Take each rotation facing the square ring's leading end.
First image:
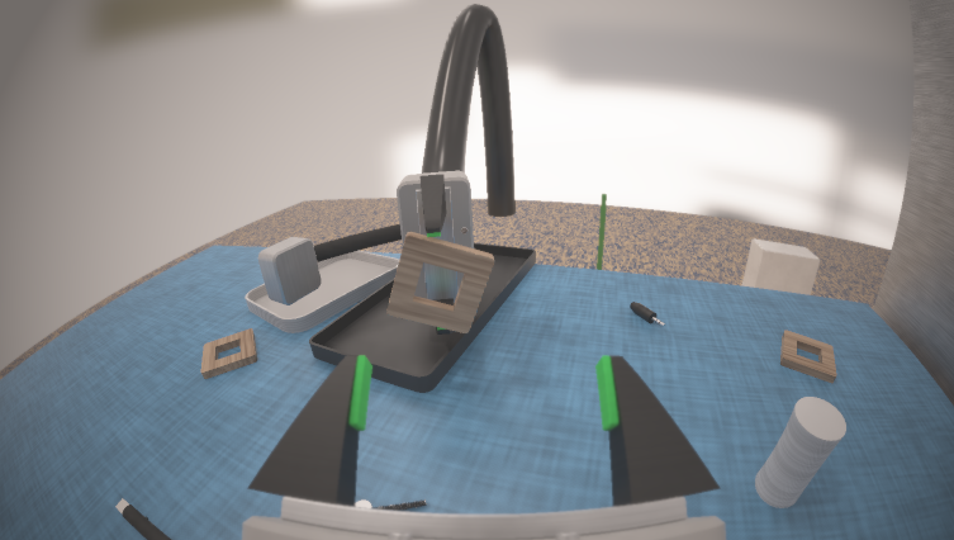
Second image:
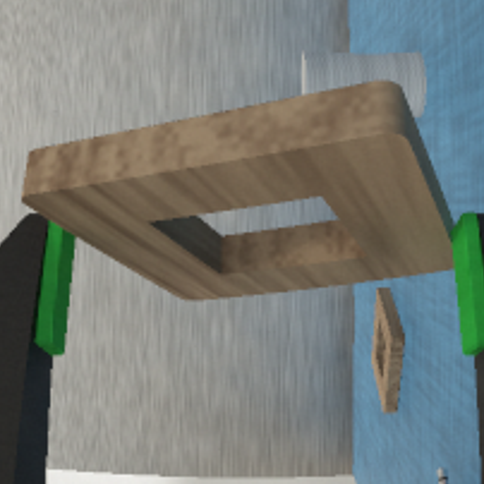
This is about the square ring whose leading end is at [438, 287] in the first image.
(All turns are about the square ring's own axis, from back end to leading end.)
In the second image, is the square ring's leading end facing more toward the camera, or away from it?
away
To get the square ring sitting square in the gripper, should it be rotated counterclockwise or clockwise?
counterclockwise
